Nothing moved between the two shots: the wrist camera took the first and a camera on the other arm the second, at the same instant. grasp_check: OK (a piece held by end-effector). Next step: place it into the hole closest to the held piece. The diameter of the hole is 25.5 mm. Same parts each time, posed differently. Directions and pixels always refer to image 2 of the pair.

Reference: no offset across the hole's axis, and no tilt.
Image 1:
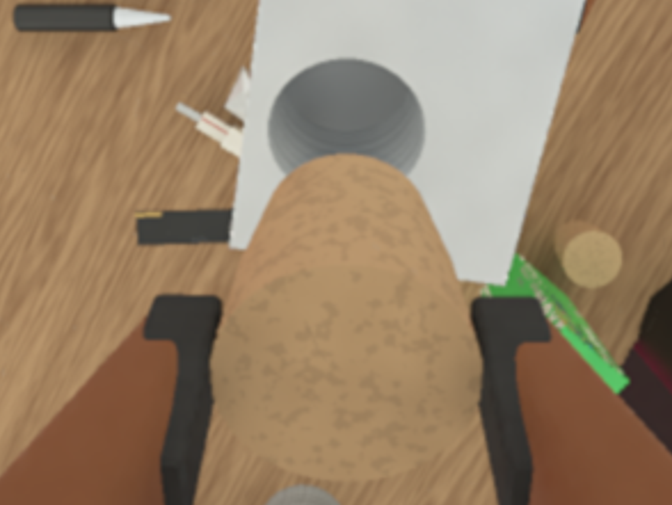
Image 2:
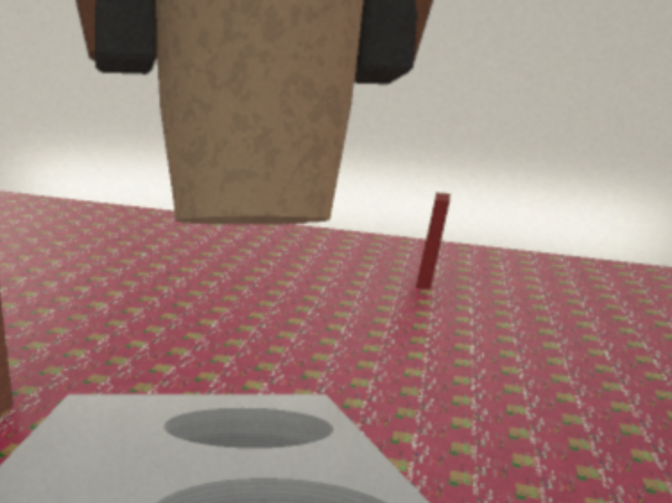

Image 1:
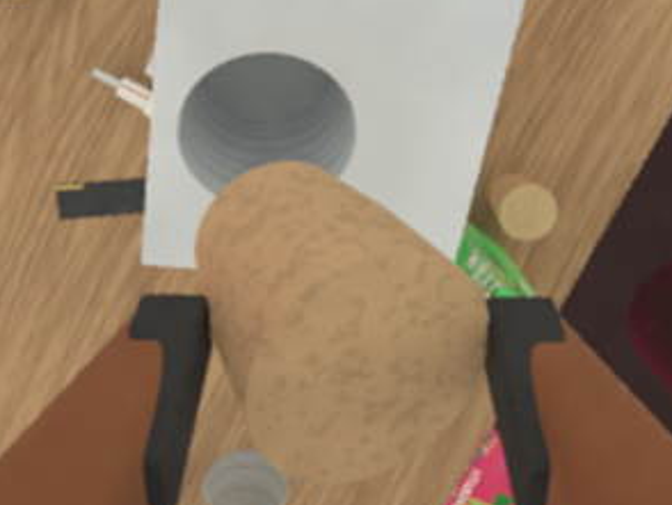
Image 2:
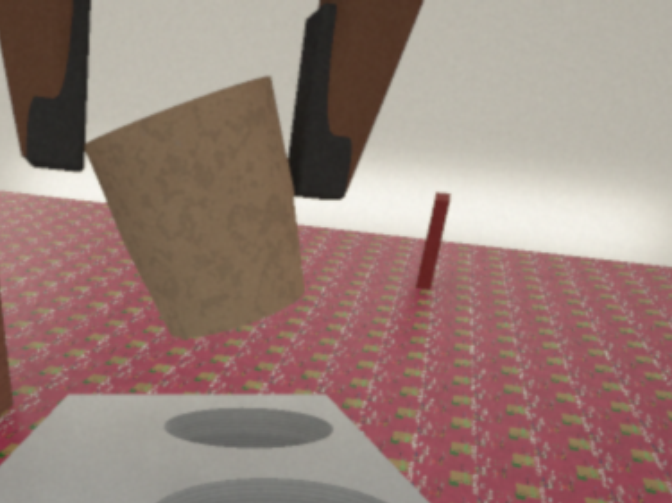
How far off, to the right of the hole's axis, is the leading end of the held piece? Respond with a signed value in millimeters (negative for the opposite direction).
-2
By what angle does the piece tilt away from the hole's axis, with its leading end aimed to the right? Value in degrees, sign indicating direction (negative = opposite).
18
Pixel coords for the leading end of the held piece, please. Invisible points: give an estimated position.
[236, 309]
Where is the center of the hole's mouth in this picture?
[247, 425]
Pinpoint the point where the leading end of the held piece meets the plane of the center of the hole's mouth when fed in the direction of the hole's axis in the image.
[234, 417]
